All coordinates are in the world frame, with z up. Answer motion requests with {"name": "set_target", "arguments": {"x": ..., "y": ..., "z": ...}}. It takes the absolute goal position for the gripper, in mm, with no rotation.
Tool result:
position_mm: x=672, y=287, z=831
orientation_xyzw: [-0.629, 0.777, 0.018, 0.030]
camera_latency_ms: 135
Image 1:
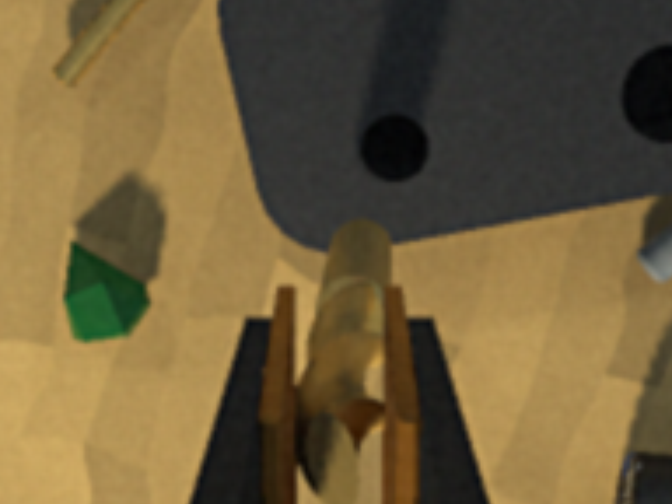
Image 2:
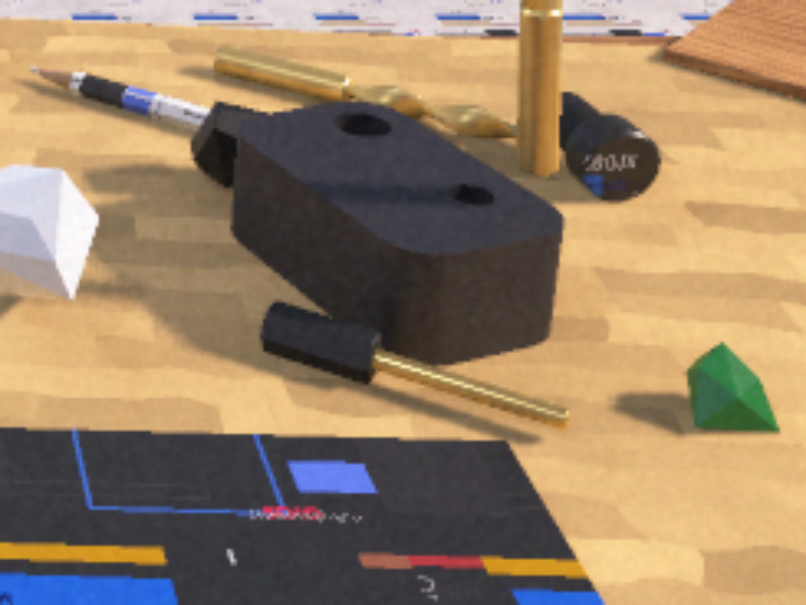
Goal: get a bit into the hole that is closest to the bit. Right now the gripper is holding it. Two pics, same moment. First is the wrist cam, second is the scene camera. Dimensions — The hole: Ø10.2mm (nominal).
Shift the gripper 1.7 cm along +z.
{"name": "set_target", "arguments": {"x": 672, "y": 287, "z": 848}}
